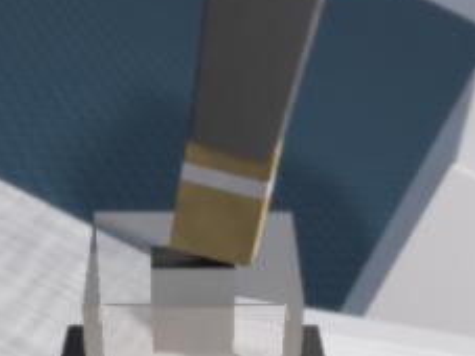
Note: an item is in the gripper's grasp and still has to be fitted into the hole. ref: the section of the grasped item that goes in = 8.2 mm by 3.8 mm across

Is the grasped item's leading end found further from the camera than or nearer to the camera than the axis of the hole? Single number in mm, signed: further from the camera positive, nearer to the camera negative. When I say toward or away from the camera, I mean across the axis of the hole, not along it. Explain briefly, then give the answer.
Tip at (212, 250), hole at (193, 257)
Gap along the axis ≈ 4.1 mm
Pushed straight in, it lands at (212, 284)
Its miss has a component of 26.9 px nearer to the camera
Scale that way ≈ 5.65 px/mm
Offset = 26.9 / 5.65 = 4.8 mm
Answer: -4.8
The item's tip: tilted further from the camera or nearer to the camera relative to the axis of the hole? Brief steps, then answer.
If it were straight, the item would be seen about 56° from end-on
It's seen about 65° from end-on
Its rear end leans 65 - 56 = 9° further from the camera, so its tip points nearer to the camera
Answer: nearer
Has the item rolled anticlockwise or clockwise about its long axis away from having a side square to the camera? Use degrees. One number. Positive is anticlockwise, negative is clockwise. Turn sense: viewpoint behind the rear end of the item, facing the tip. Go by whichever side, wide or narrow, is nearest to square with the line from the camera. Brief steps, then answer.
Across its tip, its midline runs from (174, 240) to (251, 260)
Square to the camera, that would run from (174, 242) to (251, 258)
So it's rolled about 7° clockwise
Answer: -7
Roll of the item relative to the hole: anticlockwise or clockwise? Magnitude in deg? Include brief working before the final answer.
Across its tip, its midline runs from (174, 240) to (251, 260)
Matched to the hole, that would run from (173, 244) to (251, 256)
So it's rolled about 14° clockwise
Answer: clockwise, 14°
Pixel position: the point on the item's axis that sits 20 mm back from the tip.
(254, 50)
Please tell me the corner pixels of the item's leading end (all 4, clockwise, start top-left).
(179, 233), (254, 253), (247, 267), (170, 247)
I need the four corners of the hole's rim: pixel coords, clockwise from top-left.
(151, 245), (234, 245), (235, 269), (150, 269)
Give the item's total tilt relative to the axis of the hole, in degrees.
13°
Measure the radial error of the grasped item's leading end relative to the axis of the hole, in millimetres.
5.2 mm
